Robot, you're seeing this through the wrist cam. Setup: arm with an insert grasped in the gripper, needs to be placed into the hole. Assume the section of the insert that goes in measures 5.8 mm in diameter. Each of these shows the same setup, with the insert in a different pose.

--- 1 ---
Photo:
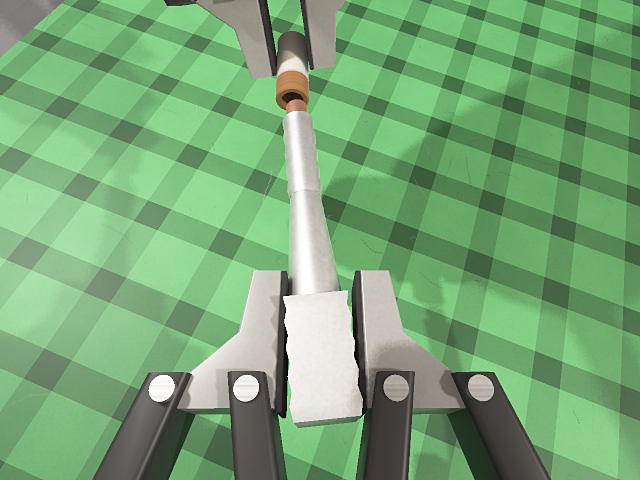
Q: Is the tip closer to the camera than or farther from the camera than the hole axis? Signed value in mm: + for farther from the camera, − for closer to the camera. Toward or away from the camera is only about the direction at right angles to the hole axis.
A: 0
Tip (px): [296, 106]
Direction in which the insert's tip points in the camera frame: [-0.10, -0.88, 0.46]

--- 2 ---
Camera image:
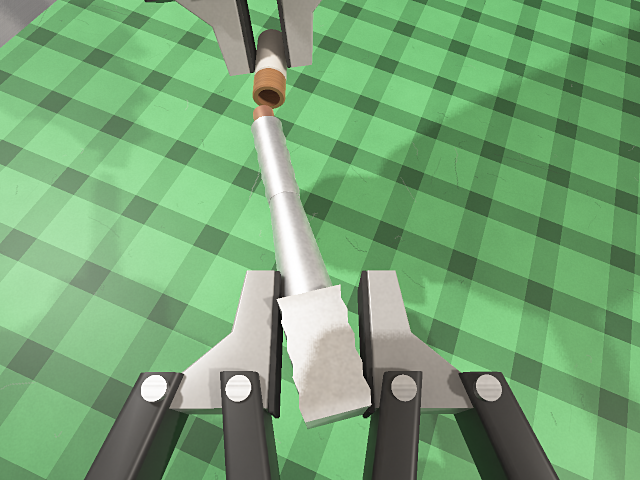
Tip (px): [263, 112]
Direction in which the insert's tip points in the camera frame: [-0.24, -0.85, 0.46]

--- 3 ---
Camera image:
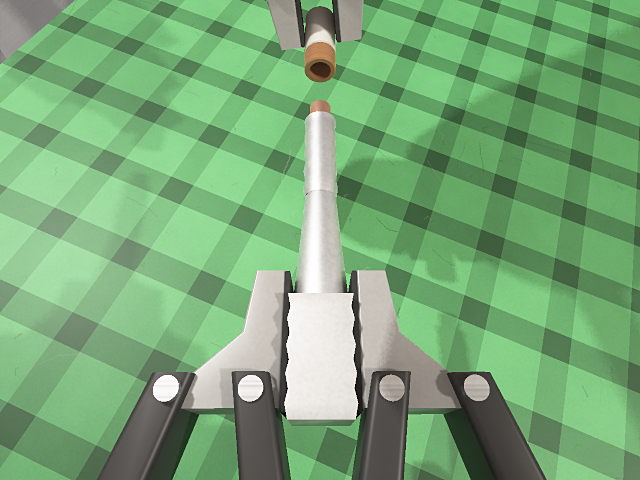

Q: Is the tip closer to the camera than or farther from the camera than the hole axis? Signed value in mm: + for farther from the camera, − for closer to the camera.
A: 0
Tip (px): [320, 107]
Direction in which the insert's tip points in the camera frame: [0.00, -0.88, 0.47]

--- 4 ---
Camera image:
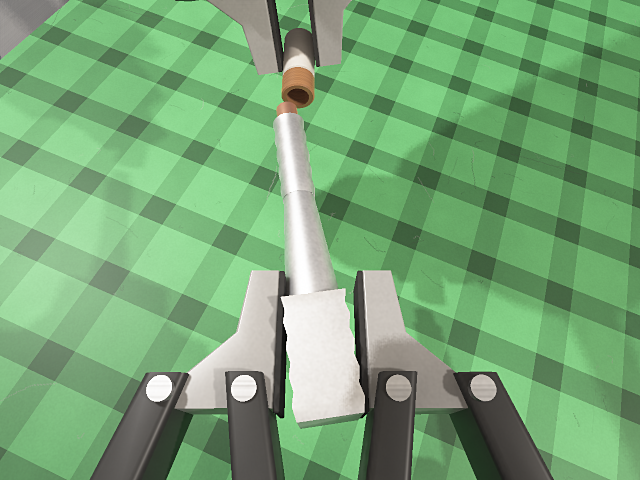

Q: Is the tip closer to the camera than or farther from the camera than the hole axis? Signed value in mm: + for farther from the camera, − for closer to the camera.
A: +1
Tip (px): [286, 109]
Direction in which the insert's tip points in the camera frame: [-0.14, -0.87, 0.46]
